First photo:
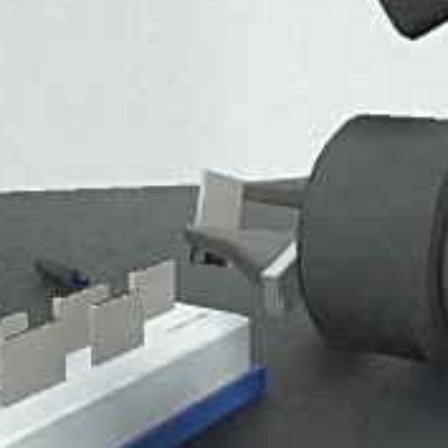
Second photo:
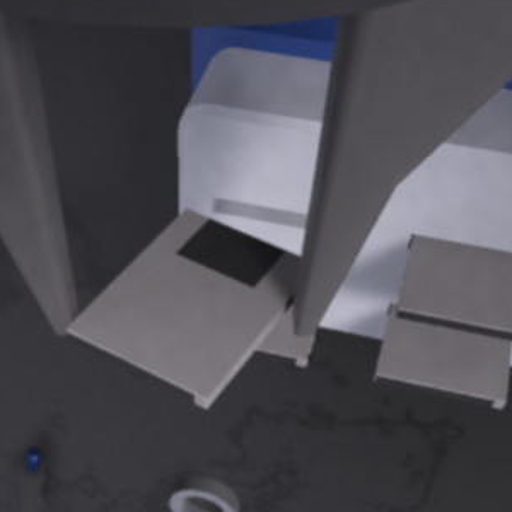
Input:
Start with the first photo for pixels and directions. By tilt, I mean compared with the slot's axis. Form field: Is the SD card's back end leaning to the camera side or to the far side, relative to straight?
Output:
The back end leans 14.0° to the far side.
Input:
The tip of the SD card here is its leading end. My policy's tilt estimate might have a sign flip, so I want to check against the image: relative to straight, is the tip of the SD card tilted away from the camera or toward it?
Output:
The tip is tilted toward the camera.
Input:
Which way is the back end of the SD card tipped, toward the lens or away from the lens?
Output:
Away from the lens
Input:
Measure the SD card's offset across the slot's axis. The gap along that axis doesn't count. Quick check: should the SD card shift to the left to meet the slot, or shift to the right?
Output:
It should shift to the left.
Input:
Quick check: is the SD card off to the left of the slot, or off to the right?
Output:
It's off to the right.
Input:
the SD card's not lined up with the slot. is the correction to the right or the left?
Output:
to the left
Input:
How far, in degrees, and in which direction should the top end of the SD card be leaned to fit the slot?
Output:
9.2° to the left
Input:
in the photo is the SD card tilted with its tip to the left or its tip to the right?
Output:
left
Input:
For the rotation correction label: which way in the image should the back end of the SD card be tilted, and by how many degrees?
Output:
Left, 9.2°
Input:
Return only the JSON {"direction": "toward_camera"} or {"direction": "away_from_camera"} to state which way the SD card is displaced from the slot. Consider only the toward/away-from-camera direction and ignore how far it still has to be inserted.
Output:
{"direction": "toward_camera"}
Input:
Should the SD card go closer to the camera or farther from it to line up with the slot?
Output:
Farther
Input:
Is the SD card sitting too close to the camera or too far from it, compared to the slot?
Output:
Too close
